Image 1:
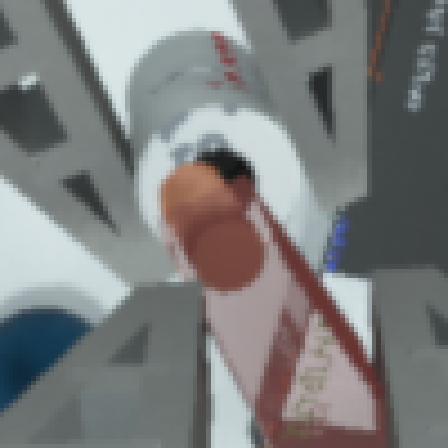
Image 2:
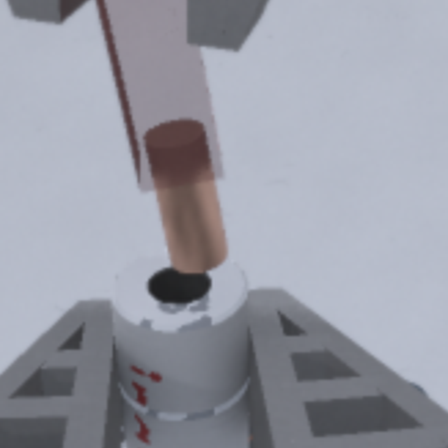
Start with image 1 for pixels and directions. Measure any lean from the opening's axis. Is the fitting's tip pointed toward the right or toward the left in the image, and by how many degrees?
Toward the left, 7.6°
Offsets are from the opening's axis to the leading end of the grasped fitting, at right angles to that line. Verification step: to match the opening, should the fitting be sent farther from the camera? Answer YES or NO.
YES
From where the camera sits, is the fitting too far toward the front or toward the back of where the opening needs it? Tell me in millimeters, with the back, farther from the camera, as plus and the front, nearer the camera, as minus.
-1.2 mm
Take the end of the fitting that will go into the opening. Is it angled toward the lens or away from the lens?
Toward the lens
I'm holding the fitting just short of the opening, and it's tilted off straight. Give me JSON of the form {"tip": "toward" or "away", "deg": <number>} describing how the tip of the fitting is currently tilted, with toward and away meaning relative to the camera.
{"tip": "toward", "deg": 2.6}
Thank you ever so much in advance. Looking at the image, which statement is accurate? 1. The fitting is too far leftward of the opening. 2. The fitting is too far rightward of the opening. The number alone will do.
1
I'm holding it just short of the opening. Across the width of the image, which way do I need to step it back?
To the right.
